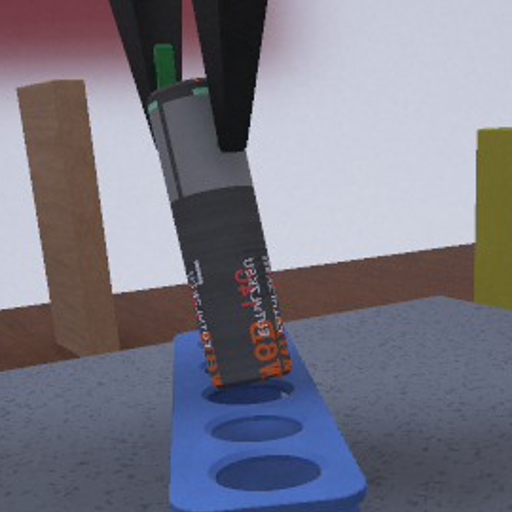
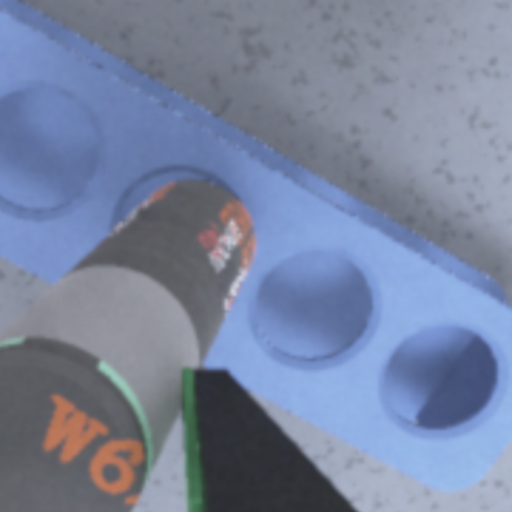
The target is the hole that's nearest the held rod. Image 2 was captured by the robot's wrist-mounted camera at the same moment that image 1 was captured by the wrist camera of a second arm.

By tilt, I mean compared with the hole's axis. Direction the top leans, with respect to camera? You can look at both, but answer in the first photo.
Away from the camera.
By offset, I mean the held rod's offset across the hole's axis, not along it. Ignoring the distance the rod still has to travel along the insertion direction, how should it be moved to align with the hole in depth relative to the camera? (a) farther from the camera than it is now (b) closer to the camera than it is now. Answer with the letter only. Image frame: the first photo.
a
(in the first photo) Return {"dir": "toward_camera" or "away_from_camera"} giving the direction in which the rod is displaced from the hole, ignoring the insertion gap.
{"dir": "toward_camera"}
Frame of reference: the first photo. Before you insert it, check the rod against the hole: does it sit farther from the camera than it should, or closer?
Closer
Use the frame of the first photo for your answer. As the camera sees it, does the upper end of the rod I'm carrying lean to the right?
No
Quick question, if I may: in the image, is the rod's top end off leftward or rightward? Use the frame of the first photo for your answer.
It is off 8.1° leftward.
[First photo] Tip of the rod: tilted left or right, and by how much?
Right by 8.1°
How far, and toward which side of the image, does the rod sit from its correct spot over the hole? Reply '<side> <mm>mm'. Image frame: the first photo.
right 2.1mm
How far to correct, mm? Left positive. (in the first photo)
2.1 mm
